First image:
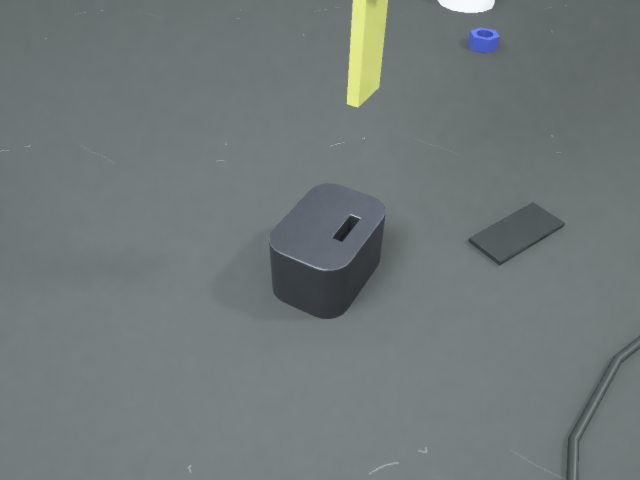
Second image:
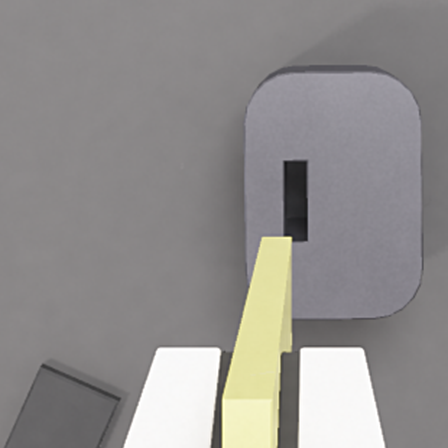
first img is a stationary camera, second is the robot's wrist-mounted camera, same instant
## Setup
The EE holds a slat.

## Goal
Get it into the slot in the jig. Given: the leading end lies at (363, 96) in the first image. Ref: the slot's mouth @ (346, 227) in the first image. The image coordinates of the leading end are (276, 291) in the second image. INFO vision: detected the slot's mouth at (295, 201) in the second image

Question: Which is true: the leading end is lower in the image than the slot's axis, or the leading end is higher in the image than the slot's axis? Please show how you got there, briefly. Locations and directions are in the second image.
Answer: Leading end at (276, 291), slot at (295, 201)
Gap along the axis ≈ 60.4 mm
Pushed straight in, it lands at (285, 216)
Its miss has a component of 14.6 px toward the bottom of the picture
Scale that way ≈ 4.87 px/mm
Offset = 14.6 / 4.87 = 3.0 mm
So: lower
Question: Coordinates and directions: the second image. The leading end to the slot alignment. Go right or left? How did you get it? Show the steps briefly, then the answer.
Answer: Leading end at (276, 291), slot at (295, 201)
Gap along the axis ≈ 60.4 mm
Pushed straight in, it lands at (285, 216)
Its miss has a component of 10.4 px left
Scale that way ≈ 4.88 px/mm
Offset = 10.4 / 4.88 = 2.1 mm
So: right
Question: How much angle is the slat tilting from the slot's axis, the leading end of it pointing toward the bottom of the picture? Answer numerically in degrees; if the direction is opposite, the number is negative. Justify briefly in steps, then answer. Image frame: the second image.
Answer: Leading end at (276, 291)
50 mm back along its center line: (258, 418)
If it were straight, that would be at (262, 415)
The difference has a component of 3.1 px toward the bottom of the picture
At about 9.73 px/mm, that's 3.1 / 9.73 = 0.3 mm
Its tail end leans asin(0.3 / 50) = 0° that way
So: 0
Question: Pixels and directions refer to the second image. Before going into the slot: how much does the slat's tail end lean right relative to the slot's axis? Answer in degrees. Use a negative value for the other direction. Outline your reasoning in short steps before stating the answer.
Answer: Leading end at (276, 291)
50 mm back along its center line: (258, 418)
If it were straight, that would be at (262, 415)
The difference has a component of 4.5 px left
At about 9.78 px/mm, that's 4.5 / 9.78 = 0.5 mm
Its tail end leans asin(0.5 / 50) = 1° that way, so its leading end points right
So: -1
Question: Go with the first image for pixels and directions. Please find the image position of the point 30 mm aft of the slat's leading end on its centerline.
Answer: (370, 9)
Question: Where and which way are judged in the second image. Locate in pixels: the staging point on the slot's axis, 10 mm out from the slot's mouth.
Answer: (295, 210)
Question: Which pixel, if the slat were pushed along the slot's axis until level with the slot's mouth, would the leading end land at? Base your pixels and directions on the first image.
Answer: (354, 225)
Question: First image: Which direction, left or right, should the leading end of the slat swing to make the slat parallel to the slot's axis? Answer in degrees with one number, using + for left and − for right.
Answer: -1
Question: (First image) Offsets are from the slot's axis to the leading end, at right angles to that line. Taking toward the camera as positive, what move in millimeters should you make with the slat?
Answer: 1.8 mm
